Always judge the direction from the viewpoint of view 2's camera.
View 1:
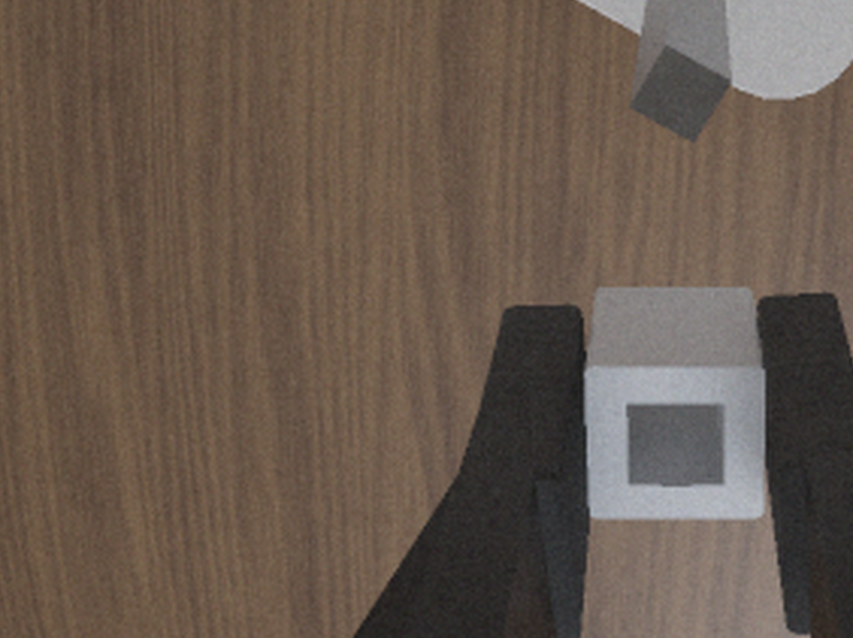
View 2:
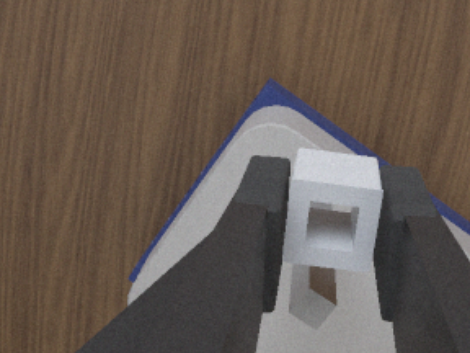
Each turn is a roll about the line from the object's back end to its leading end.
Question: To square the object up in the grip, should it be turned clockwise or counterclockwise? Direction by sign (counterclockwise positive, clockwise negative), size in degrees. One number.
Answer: 3
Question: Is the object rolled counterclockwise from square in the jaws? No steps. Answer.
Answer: No
